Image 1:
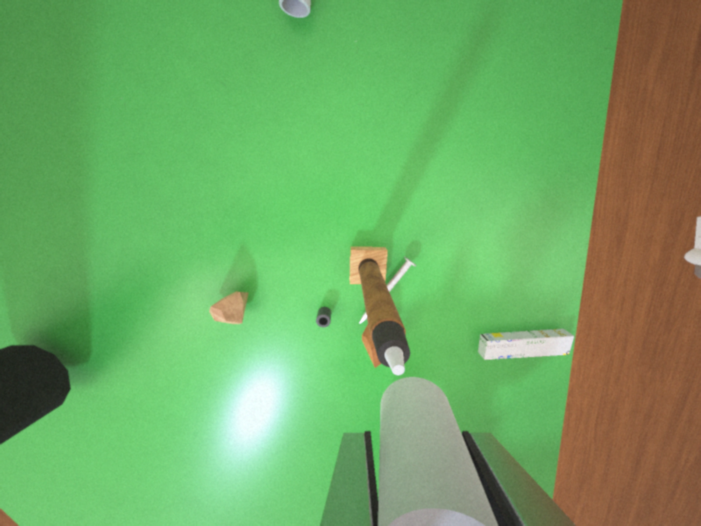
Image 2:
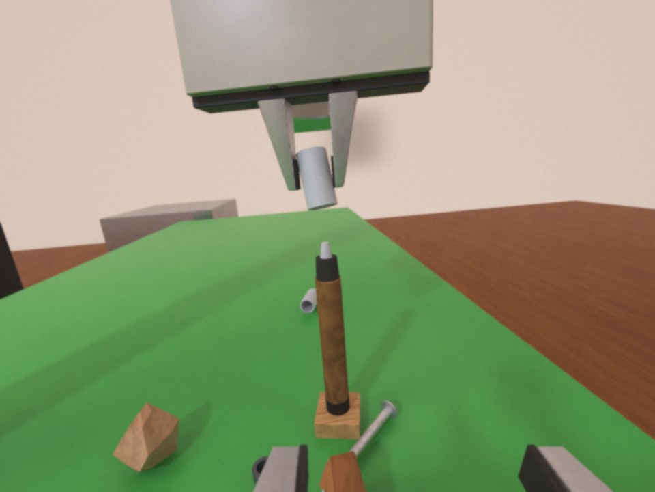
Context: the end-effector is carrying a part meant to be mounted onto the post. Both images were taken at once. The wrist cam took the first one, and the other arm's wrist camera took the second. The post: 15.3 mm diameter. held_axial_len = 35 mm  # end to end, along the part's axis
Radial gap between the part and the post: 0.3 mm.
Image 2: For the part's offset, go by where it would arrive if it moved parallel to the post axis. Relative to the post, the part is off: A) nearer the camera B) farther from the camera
B

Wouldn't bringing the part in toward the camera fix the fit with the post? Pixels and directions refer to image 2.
Yes

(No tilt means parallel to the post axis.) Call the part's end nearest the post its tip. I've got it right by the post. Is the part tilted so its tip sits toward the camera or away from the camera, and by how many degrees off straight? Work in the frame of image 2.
Tip toward the camera, 13.3°

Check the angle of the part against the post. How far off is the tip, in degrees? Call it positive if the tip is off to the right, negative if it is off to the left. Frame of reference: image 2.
+7.6°
